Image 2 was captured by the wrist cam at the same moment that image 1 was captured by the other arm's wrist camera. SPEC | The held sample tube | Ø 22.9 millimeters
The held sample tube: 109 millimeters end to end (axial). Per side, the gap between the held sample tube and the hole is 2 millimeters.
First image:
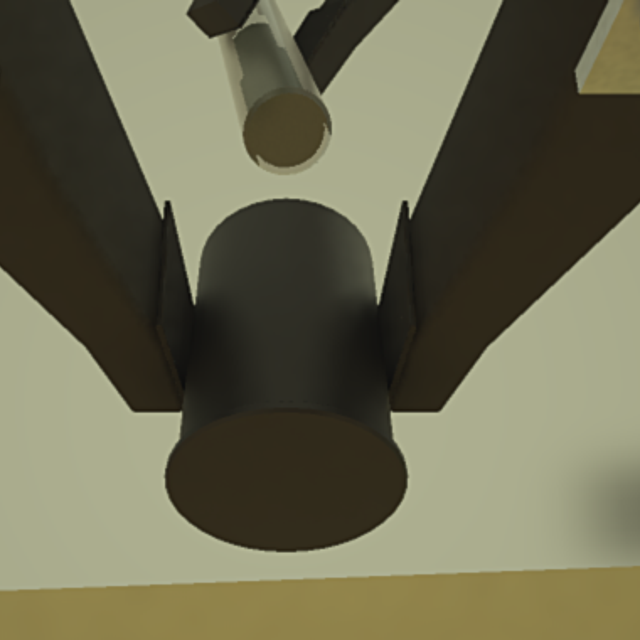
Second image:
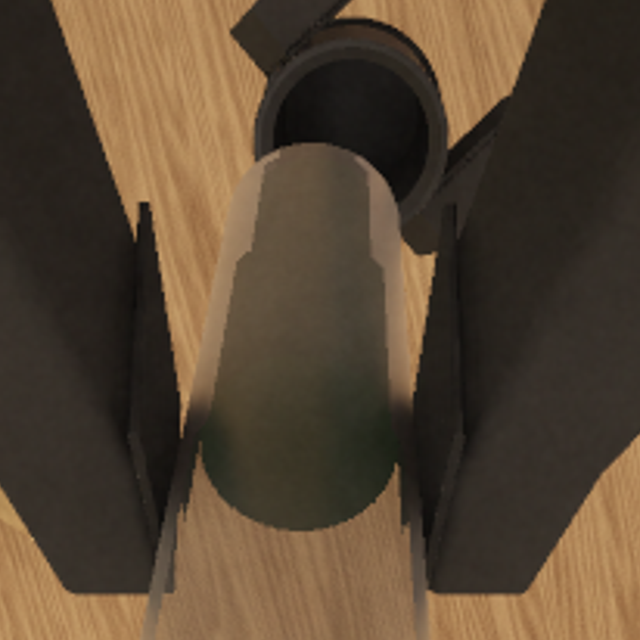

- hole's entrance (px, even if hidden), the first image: [286, 271]
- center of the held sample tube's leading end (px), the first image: [288, 134]
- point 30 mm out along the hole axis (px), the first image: [286, 185]
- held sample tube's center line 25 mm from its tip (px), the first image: [275, 98]
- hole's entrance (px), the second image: [350, 143]
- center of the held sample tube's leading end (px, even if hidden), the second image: [312, 226]
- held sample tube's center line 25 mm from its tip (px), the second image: [308, 301]
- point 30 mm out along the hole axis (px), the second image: [350, 166]
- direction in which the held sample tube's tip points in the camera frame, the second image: [0.03, -0.56, 0.83]
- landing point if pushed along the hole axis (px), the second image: [322, 164]
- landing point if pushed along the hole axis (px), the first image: [288, 294]
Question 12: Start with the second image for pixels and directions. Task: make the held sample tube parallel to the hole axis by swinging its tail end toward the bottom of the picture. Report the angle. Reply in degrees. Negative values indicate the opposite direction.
-10.6
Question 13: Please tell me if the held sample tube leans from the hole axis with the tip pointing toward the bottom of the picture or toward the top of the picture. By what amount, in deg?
up, 10.6 degrees
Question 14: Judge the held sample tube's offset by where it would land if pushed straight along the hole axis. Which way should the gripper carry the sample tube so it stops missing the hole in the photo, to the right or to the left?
It should carry it to the right.
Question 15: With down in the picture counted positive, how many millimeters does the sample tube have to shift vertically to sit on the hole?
-3.6 mm
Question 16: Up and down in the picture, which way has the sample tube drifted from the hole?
Down
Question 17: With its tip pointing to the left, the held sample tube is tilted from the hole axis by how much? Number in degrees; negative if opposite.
+0.3
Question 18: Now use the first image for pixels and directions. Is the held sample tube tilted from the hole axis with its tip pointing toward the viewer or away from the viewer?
toward
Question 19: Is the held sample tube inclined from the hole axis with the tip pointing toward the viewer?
yes
